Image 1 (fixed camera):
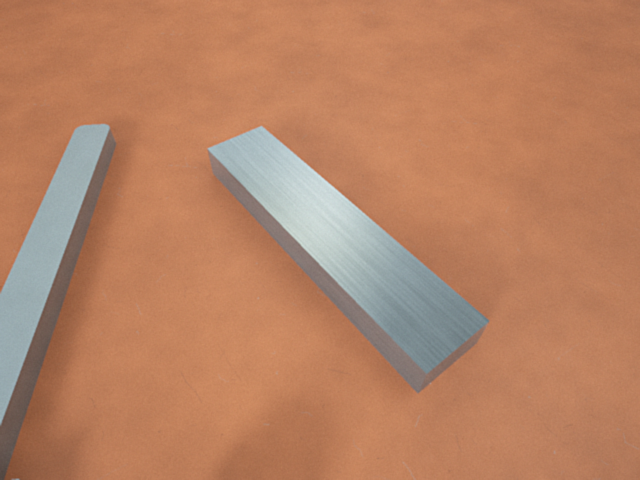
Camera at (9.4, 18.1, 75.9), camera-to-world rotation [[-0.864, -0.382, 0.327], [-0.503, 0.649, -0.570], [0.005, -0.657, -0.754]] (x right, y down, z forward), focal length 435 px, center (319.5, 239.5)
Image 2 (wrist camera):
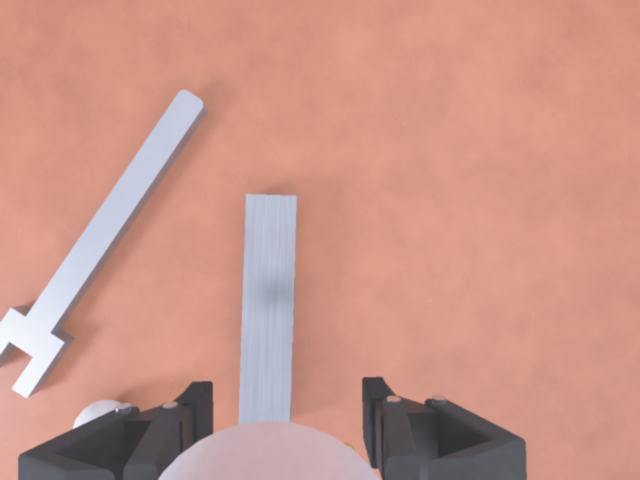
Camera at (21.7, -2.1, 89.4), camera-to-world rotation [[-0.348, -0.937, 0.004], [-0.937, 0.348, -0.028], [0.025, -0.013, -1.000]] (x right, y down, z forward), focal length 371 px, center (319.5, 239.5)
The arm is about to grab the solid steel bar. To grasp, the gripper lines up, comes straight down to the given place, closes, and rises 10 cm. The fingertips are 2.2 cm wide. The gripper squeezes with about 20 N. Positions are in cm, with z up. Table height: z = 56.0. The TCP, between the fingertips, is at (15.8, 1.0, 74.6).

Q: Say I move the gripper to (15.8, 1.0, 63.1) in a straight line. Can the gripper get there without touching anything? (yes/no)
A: yes
